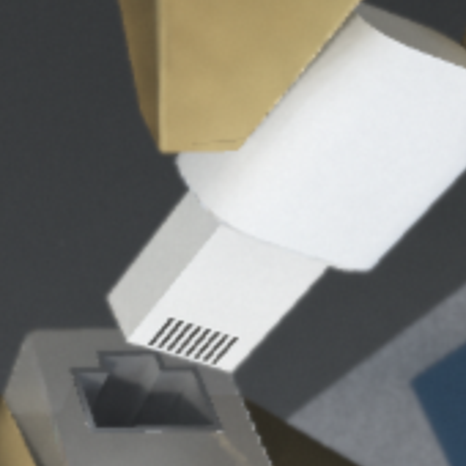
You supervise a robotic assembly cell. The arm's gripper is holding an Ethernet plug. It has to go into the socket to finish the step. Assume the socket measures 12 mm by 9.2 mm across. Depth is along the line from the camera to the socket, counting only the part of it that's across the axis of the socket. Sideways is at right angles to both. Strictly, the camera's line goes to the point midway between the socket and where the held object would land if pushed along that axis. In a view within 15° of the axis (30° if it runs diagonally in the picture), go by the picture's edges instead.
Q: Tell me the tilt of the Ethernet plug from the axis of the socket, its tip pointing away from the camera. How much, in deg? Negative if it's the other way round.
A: -18

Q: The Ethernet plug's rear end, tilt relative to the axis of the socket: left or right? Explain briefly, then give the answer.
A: Tip at (167, 335)
30 mm back along its center line: (392, 67)
If it were straight, that would be at (302, 82)
The difference has a component of 75.4 px right
At about 14.11 px/mm, that's 75.4 / 14.11 = 5.3 mm
Its rear end leans asin(5.3 / 30) = 10° that way, so its tip points left
=> Right

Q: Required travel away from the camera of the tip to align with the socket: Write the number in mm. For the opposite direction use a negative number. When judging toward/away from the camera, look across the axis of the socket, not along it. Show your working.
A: Tip at (167, 335), socket at (144, 398)
Gap along the axis ≈ 8.1 mm
Pushed straight in, it lands at (140, 386)
Its miss has a component of 9.5 px away from the camera
Scale that way ≈ 7.21 px/mm
Offset = 9.5 / 7.21 = 1.3 mm
=> -1.3
